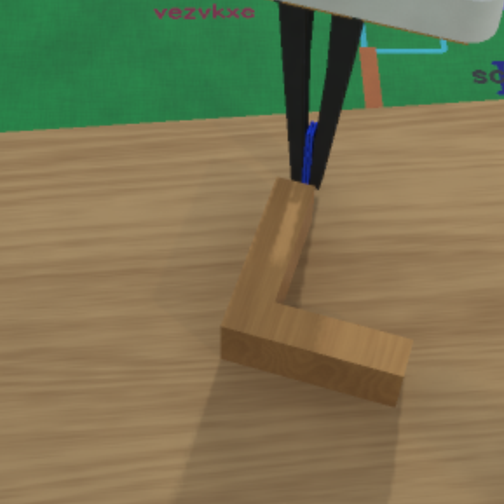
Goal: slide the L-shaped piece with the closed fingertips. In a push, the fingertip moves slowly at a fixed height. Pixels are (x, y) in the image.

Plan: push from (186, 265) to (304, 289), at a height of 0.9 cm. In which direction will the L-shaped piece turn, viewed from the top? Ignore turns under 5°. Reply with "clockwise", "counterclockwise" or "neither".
clockwise
